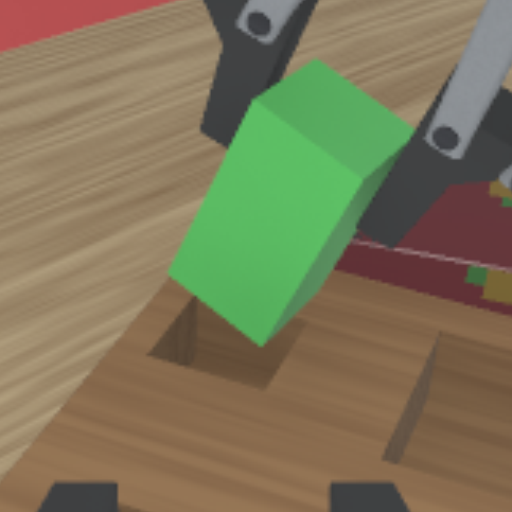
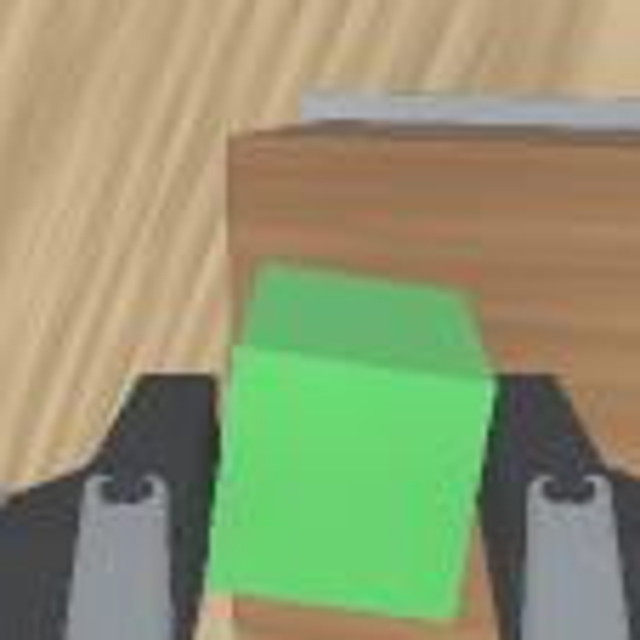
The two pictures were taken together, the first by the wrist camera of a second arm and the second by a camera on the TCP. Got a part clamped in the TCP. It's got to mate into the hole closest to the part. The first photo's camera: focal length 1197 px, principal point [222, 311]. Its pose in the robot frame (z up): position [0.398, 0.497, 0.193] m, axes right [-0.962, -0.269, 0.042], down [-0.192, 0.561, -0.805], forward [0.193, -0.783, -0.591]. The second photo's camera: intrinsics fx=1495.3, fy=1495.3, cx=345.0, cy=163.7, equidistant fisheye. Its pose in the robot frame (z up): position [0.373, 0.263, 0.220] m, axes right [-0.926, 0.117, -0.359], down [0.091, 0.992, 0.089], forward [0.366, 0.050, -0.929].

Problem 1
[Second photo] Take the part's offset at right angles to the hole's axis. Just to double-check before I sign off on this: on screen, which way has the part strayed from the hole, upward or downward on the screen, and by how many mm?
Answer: Upward, 6.3 mm

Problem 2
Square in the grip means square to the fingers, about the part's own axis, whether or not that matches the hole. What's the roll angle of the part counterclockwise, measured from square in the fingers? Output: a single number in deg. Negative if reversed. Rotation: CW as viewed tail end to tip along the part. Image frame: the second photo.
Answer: -9

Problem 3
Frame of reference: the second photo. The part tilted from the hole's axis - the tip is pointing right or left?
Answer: Left

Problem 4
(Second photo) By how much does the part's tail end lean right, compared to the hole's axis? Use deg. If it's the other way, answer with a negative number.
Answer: +21

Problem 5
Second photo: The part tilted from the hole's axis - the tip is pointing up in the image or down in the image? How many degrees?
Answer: Up, 1 degree

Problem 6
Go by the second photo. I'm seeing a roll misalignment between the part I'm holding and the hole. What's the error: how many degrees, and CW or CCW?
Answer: 9° CW

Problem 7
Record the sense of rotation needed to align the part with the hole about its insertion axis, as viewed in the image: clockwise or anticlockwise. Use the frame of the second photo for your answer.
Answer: anticlockwise
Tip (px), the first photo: [244, 283]
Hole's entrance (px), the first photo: [229, 337]
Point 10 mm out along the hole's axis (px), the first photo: [231, 298]
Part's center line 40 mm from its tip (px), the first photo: [325, 139]
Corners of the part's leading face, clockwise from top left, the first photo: [167, 273], [228, 225], [317, 293], [261, 347]
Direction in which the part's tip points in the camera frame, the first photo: [-0.36, 0.65, 0.66]
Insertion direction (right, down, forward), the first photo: [-0.04, 0.81, 0.59]
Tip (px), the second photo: [347, 372]
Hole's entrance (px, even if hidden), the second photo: [372, 403]
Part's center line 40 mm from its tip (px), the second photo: [347, 470]
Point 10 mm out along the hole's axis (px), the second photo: [345, 422]
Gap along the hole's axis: 9.8 mm
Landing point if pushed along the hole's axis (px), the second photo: [374, 356]
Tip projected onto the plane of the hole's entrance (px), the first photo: [241, 321]

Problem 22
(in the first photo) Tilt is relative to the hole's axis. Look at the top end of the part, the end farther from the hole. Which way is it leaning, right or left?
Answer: Right

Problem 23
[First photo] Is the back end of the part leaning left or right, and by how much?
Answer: Right, 19°
